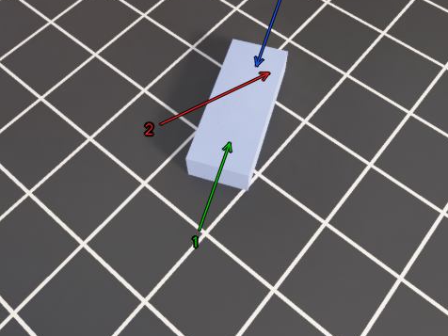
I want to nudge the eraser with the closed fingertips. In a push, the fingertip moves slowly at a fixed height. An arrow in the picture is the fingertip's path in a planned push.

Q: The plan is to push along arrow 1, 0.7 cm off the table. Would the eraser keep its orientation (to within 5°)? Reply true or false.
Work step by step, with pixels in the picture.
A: The push goes from (199, 229) to (229, 143).
In the picture, it goes mostly up.
The center of mass is at (239, 110).
The push's line passes through the center of mass.
Pushing up, through the center of mass, slides it with almost no turn.
Answer: true
